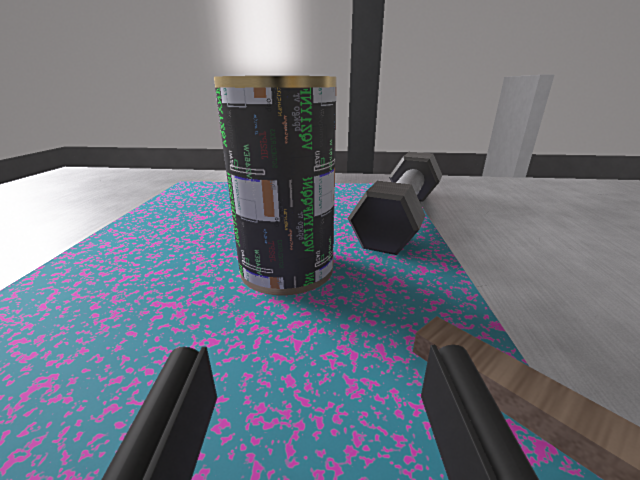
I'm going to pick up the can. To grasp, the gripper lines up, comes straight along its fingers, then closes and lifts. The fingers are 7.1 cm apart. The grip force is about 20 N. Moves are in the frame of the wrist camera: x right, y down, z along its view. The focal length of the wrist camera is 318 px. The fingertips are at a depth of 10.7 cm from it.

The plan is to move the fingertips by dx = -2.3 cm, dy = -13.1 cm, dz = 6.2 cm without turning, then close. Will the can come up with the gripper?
Yes

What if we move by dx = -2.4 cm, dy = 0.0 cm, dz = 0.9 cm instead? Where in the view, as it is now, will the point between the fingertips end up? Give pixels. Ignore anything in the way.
(253, 361)

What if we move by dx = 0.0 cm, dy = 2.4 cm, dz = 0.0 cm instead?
(319, 444)
